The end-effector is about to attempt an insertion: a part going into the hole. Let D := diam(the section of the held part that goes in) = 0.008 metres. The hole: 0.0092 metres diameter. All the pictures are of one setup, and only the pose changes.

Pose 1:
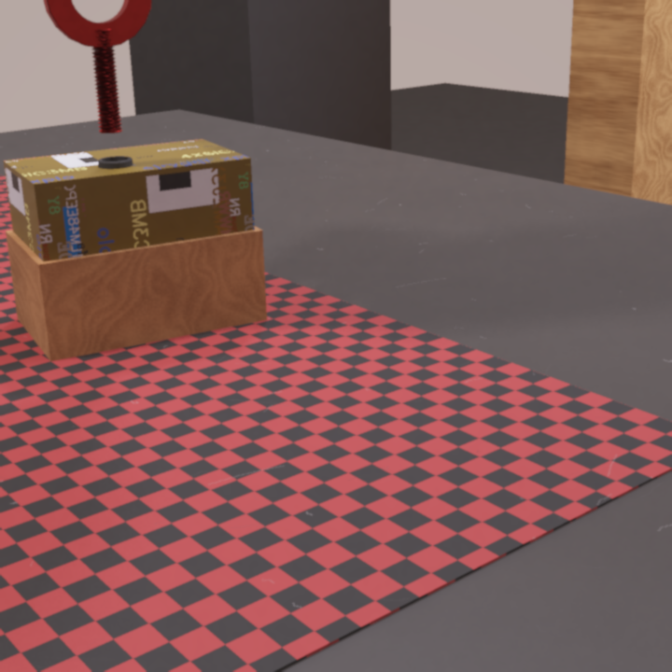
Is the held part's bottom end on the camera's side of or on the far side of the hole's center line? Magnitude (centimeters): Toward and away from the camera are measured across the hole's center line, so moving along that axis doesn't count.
camera's side, 0.13 cm
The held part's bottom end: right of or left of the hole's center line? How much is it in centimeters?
left, 0.05 cm
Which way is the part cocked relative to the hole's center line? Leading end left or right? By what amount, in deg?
0°
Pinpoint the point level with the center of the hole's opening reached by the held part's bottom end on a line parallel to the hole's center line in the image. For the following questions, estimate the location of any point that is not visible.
(113, 159)
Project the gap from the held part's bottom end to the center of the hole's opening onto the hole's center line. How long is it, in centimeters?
0.95 cm

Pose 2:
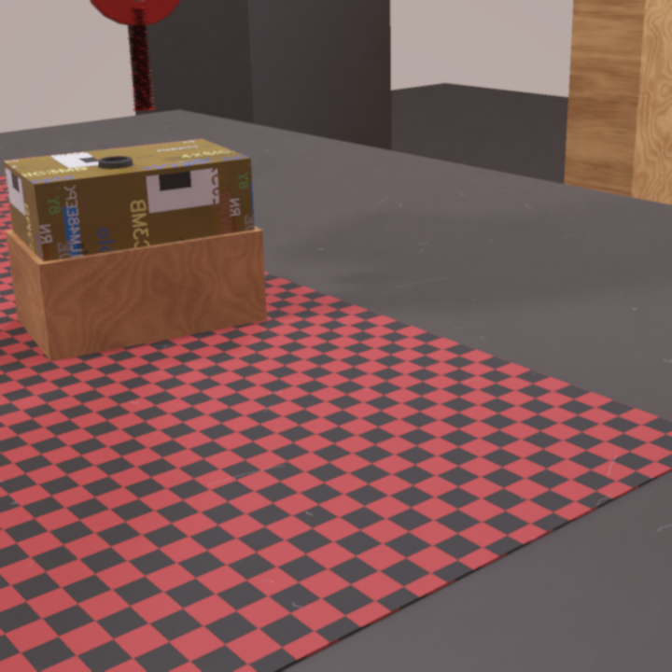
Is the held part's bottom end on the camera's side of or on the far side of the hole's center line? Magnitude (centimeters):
far side, 0.42 cm
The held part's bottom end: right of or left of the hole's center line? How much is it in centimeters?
right, 1.13 cm
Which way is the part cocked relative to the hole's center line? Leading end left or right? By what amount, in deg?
left, 1°
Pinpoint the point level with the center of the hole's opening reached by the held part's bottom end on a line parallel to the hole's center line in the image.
(147, 154)
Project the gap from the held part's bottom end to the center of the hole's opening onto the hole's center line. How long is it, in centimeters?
1.55 cm

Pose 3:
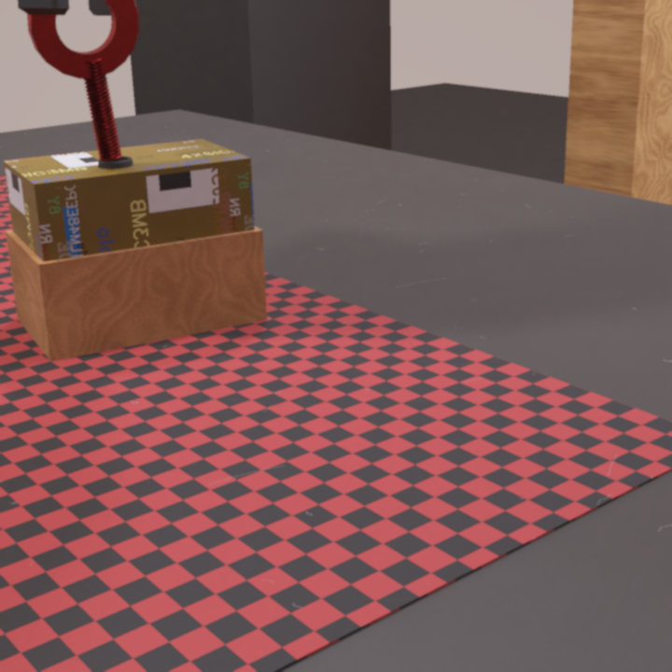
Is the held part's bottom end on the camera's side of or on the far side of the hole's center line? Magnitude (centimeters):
camera's side, 0.11 cm
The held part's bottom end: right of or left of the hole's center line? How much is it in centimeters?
left, 0.14 cm
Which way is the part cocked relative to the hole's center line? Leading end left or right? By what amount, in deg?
right, 5°
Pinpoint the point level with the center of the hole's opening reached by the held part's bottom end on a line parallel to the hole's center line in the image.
(110, 159)
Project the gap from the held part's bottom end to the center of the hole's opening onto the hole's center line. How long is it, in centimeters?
0.08 cm

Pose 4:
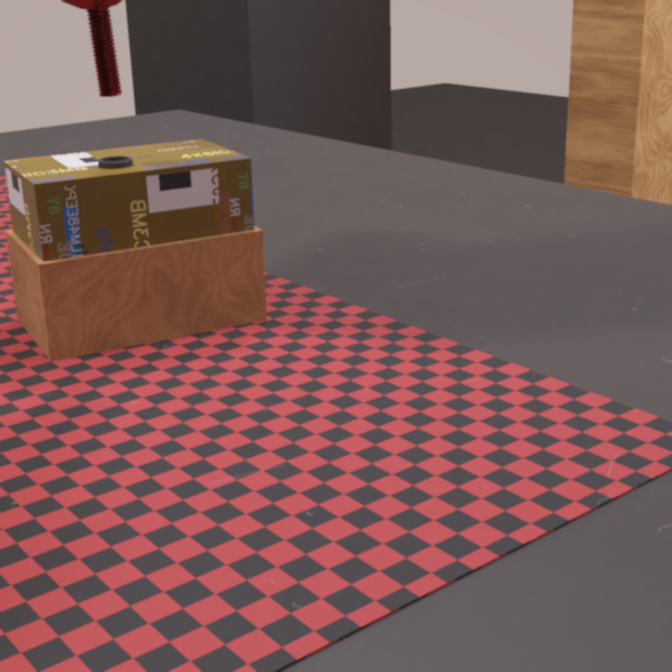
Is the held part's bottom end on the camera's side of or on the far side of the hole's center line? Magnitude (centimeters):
camera's side, 0.19 cm
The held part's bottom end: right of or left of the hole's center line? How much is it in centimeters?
right, 0.06 cm
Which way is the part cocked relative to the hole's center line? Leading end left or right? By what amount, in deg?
right, 3°
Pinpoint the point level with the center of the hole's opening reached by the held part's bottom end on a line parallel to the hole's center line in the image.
(117, 159)
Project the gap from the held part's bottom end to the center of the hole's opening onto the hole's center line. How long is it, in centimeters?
2.20 cm

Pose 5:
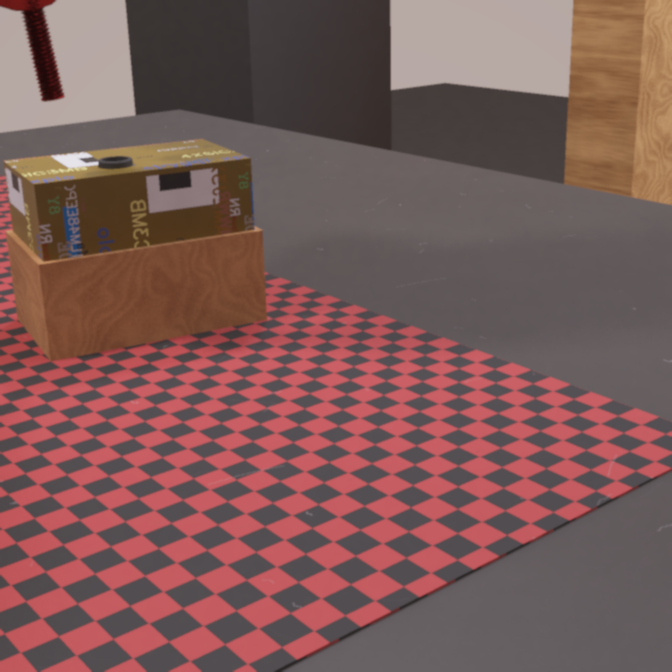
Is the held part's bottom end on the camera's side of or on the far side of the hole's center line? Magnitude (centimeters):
camera's side, 1.24 cm
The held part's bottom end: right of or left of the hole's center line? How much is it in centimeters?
left, 1.80 cm
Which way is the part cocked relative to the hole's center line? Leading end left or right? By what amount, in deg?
right, 6°
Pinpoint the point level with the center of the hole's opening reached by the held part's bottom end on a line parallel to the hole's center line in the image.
(61, 169)
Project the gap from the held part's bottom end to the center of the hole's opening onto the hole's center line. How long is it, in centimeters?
2.29 cm

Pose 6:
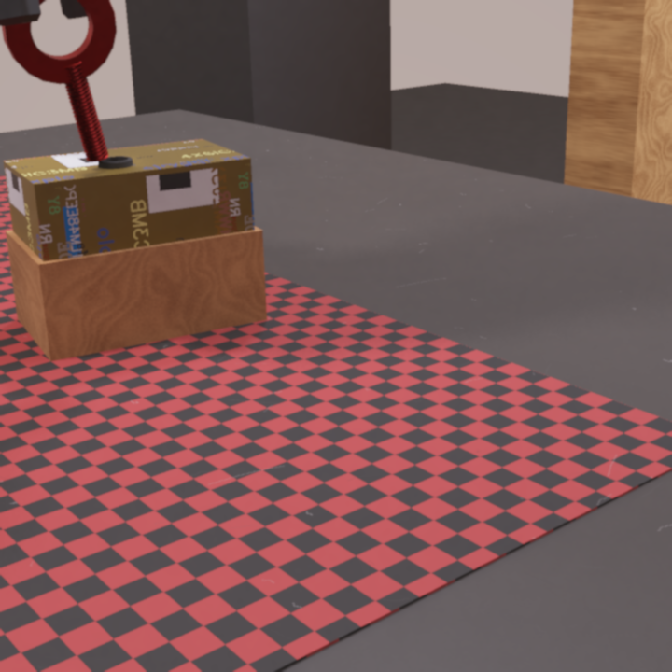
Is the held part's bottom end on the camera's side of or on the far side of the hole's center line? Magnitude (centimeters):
camera's side, 0.36 cm
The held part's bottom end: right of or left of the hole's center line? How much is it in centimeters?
left, 0.57 cm
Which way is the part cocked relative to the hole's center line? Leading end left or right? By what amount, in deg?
right, 9°
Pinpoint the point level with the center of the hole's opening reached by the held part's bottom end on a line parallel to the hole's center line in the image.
(98, 161)
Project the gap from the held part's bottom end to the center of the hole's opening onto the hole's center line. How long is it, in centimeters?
0.15 cm

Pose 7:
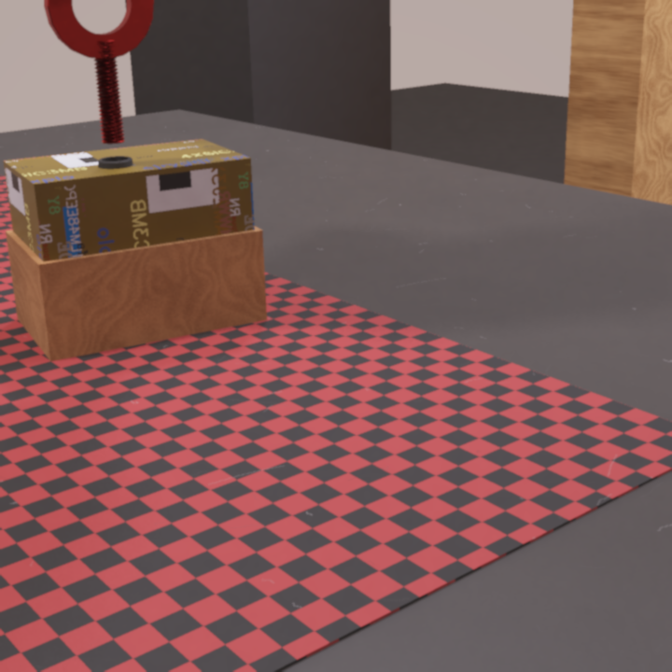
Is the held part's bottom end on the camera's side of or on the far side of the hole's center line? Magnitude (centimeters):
0.00 cm
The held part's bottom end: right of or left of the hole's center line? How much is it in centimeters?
0.00 cm
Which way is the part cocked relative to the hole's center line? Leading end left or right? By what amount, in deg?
0°
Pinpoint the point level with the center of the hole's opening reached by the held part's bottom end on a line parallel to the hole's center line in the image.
(115, 158)
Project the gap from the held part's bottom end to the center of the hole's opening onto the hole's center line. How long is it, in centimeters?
0.58 cm

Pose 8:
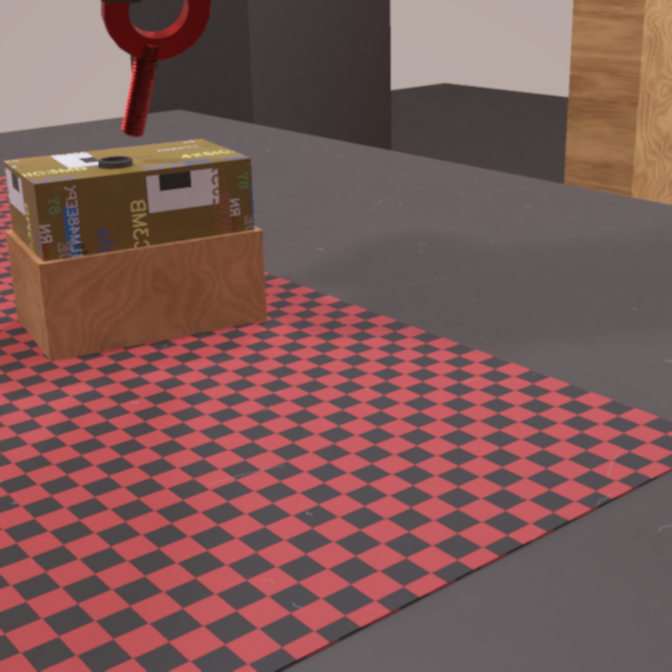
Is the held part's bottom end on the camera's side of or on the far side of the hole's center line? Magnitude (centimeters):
far side, 0.38 cm
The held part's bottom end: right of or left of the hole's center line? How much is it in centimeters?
right, 0.68 cm
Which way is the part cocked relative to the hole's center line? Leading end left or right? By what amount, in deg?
left, 14°
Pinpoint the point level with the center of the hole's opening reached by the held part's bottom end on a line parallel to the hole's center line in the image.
(134, 155)
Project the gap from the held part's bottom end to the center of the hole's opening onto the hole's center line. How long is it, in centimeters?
0.83 cm
